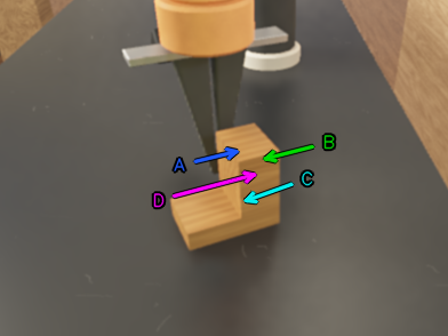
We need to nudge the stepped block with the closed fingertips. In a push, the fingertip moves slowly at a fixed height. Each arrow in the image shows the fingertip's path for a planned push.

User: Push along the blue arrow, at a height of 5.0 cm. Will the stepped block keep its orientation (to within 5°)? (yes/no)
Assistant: no
